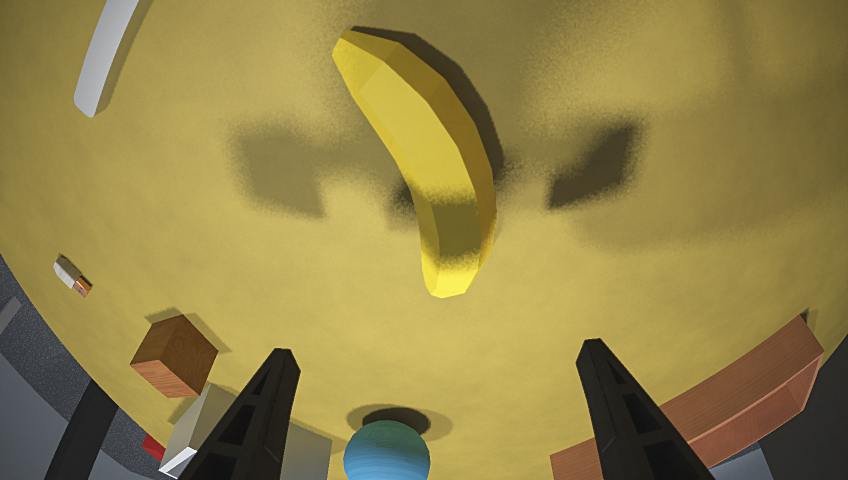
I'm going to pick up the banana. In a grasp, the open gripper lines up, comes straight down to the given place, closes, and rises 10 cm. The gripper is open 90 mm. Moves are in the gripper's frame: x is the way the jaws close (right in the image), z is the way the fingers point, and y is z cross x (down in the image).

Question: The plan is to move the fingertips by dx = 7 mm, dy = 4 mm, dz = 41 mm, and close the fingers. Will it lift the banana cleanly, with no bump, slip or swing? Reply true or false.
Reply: false

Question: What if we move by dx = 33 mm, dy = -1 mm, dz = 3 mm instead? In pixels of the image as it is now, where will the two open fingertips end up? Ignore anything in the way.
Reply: [398, 351] and [661, 331]

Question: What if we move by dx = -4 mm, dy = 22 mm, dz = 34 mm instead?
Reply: [319, 325] and [535, 319]

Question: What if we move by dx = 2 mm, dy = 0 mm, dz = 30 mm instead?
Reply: [321, 295] and [563, 287]

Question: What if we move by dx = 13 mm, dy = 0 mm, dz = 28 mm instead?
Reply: [347, 298] and [589, 288]
